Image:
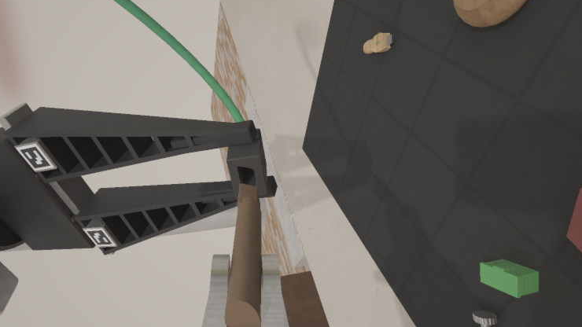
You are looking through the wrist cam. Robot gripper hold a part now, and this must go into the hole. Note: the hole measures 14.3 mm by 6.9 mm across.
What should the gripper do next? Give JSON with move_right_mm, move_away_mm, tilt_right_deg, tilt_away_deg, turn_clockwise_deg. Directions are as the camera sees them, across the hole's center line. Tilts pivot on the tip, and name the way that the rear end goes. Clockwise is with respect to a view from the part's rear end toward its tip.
{"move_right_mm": -1.4, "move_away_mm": 4.5, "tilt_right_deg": 2, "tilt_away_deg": 11, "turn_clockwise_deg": -1}
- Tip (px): [250, 197]
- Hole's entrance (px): [247, 178]
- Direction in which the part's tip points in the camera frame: [0.05, -0.42, 0.91]
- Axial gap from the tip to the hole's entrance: 17.6 mm
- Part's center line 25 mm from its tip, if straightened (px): [250, 247]
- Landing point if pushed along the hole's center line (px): [251, 170]
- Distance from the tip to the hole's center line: 4.7 mm
